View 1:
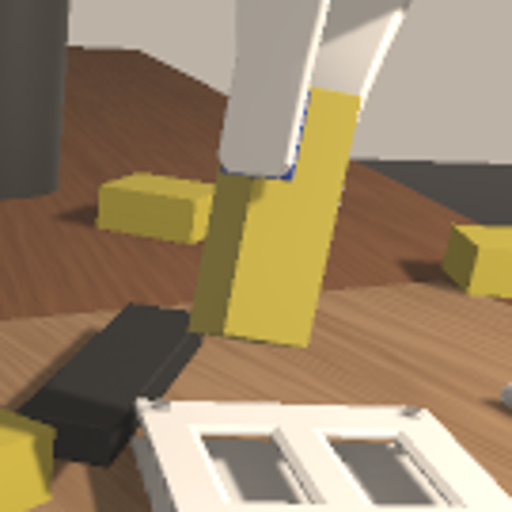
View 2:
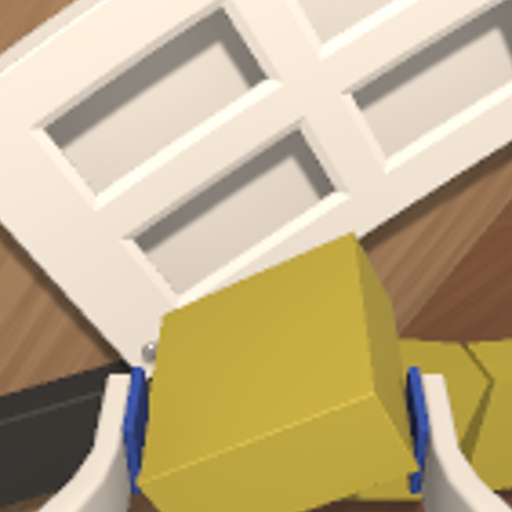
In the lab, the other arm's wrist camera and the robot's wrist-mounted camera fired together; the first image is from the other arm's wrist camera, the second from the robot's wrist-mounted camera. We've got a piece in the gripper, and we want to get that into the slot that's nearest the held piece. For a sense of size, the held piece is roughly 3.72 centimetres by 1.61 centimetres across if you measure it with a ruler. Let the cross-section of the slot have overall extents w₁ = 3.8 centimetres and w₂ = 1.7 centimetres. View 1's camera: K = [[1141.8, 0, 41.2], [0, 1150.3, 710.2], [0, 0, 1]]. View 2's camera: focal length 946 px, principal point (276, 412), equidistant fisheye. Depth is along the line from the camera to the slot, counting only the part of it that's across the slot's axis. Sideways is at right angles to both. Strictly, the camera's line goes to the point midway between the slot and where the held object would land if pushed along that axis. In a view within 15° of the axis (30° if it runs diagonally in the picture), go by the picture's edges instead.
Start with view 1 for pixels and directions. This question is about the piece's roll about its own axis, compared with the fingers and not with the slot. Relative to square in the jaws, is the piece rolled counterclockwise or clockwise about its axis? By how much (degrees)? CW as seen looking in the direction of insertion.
27° counterclockwise
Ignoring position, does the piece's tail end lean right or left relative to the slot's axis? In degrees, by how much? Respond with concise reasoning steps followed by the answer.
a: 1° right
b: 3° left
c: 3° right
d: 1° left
Leading end at (243, 339)
20 mm back along its center line: (264, 233)
If it were straight, that would be at (258, 234)
The difference has a component of 5.3 px right
At about 5.2 px/mm, that's 5.3 / 5.2 = 1.0 mm
Its tail end leans asin(1.0 / 20) = 3° that way, so its leading end points left
So: c
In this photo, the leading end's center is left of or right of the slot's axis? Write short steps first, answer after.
Leading end at (243, 339), slot at (252, 461)
Gap along the axis ≈ 24.5 mm
Pushed straight in, it lands at (225, 455)
Its miss has a component of 27.7 px left
Scale that way ≈ 4.74 px/mm
Offset = 27.7 / 4.74 = 5.8 mm
So: Left
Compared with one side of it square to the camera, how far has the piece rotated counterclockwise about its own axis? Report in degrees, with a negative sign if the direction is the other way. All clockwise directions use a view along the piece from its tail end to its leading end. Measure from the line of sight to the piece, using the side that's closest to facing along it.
+13
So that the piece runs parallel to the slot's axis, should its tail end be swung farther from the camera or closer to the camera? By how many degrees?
17° closer
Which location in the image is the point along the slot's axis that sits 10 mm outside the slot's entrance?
(260, 415)
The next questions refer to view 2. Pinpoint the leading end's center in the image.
(276, 307)
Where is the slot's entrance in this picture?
(237, 216)
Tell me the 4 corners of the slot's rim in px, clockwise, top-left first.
(132, 241), (299, 129), (339, 193), (180, 299)
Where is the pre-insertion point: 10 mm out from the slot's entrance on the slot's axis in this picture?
(252, 240)
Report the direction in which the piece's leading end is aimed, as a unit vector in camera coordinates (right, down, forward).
[0.00, -0.65, 0.76]
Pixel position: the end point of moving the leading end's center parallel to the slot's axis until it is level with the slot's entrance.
(239, 243)
